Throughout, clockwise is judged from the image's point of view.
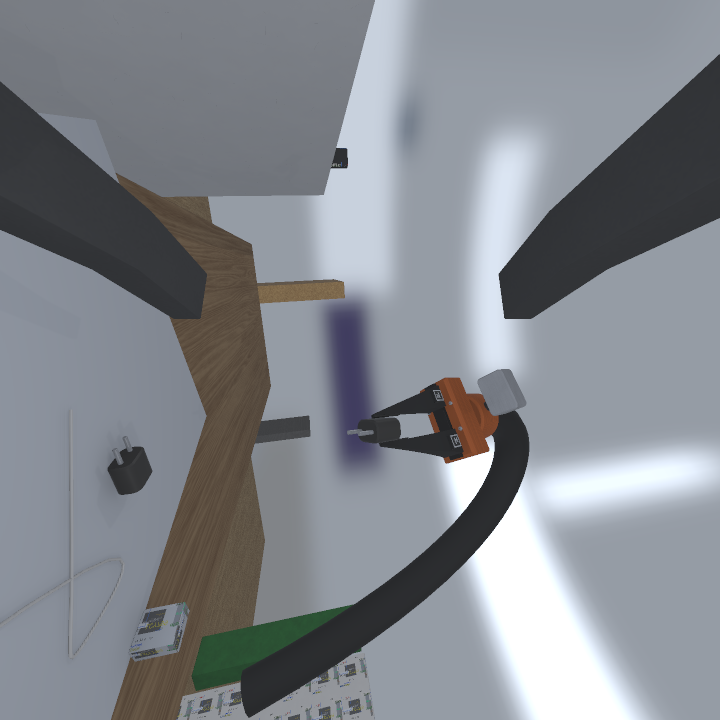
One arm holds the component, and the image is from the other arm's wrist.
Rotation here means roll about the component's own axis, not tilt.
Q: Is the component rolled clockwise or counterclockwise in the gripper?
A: clockwise
